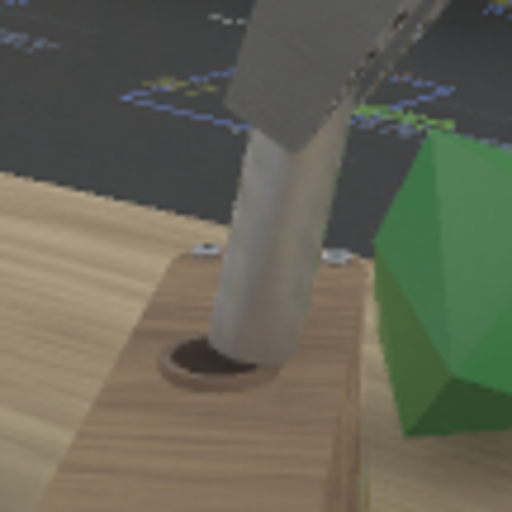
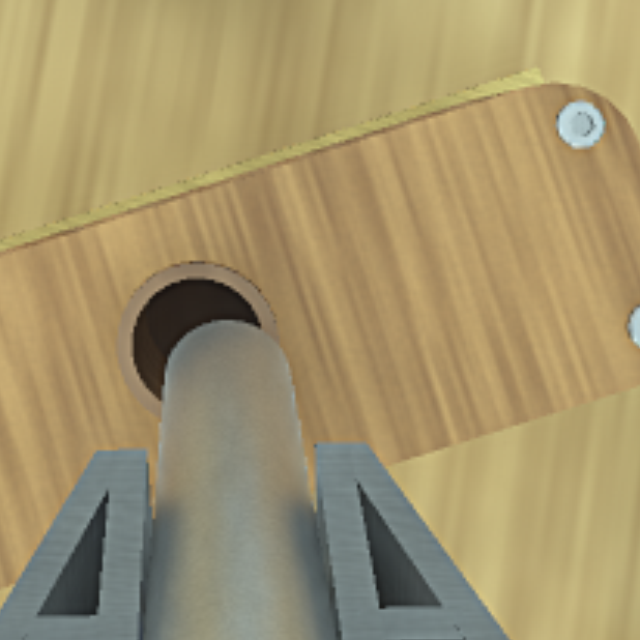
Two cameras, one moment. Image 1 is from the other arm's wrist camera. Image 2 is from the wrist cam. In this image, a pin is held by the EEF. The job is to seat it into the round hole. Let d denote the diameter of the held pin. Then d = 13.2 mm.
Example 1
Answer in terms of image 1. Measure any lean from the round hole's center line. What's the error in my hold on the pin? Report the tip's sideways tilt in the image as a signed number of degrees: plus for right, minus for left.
-10.1°

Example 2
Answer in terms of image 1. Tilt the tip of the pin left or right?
Right

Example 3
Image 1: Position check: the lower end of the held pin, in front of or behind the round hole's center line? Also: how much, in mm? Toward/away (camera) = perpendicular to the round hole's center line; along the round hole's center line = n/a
behind, 1.3 mm

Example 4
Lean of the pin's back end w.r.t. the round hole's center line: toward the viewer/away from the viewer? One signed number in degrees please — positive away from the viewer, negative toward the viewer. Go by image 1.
-4.3
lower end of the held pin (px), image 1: (253, 342)
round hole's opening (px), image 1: (220, 355)
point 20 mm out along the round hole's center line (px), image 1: (222, 221)
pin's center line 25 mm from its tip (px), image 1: (288, 181)
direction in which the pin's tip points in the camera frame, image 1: [-0.23, 0.94, 0.26]
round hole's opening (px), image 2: (197, 345)
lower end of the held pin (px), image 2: (227, 382)
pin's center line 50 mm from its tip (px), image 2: (238, 626)
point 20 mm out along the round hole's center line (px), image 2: (194, 372)
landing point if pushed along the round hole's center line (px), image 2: (227, 380)
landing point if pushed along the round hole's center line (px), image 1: (253, 351)
